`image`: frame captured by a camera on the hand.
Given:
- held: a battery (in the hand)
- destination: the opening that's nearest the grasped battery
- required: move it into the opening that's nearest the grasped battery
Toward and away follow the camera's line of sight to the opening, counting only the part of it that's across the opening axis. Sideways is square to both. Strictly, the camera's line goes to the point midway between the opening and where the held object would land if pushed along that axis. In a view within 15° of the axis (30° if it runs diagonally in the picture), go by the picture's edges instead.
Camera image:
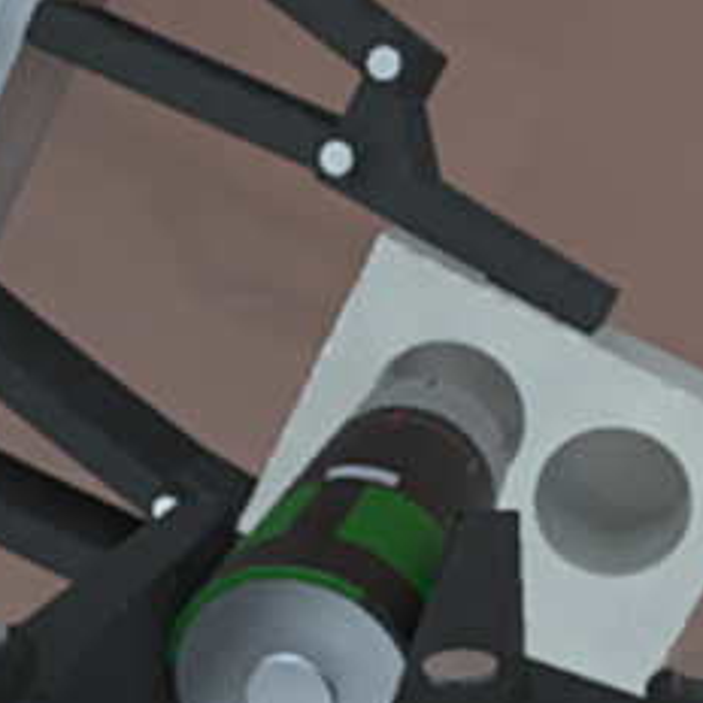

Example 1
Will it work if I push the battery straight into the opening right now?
Yes. It's lined up and straight, so guide it straight in.
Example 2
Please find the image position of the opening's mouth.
[446, 418]
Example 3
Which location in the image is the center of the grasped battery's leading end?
[423, 458]
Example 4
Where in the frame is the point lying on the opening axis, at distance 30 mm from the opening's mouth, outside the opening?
[412, 478]
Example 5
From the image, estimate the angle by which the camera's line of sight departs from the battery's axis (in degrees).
18°
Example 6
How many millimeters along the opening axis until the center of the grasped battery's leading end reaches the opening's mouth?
21.3 mm
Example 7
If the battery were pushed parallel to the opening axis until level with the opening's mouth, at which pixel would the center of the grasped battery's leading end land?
[446, 418]
